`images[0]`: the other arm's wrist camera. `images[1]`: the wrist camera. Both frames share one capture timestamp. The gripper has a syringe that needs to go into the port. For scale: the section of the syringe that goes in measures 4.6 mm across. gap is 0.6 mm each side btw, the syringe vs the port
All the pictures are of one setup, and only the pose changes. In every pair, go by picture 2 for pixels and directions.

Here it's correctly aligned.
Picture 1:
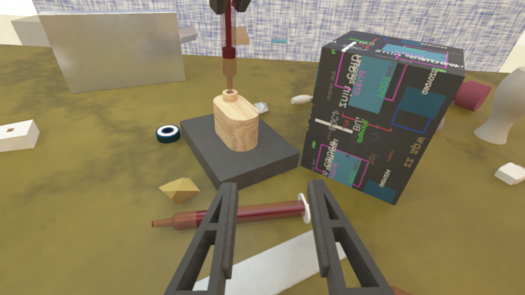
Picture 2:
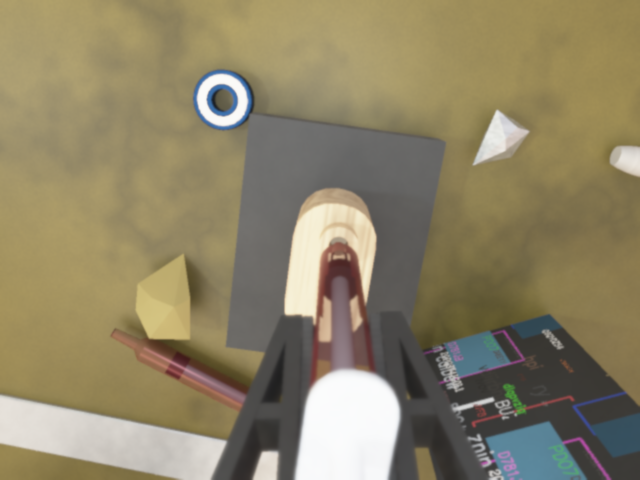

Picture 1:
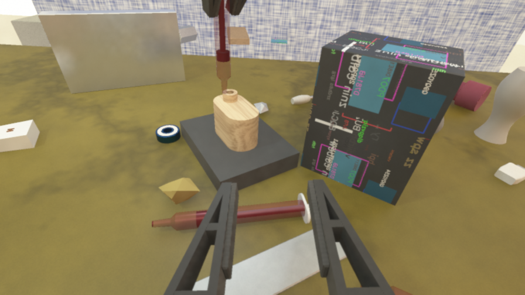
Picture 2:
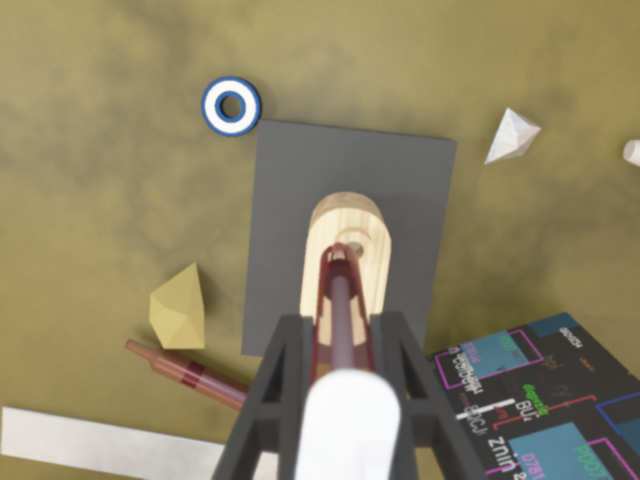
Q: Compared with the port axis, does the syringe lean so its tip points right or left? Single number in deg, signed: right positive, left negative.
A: 0

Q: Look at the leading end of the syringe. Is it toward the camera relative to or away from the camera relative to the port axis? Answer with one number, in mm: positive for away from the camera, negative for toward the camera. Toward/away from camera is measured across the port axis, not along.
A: -1.3

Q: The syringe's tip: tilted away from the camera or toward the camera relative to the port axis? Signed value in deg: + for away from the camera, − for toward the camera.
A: 0

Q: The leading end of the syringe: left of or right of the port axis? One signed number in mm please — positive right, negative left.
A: -4.1
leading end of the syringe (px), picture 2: [338, 248]
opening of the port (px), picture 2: [353, 251]
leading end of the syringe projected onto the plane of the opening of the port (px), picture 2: [338, 247]
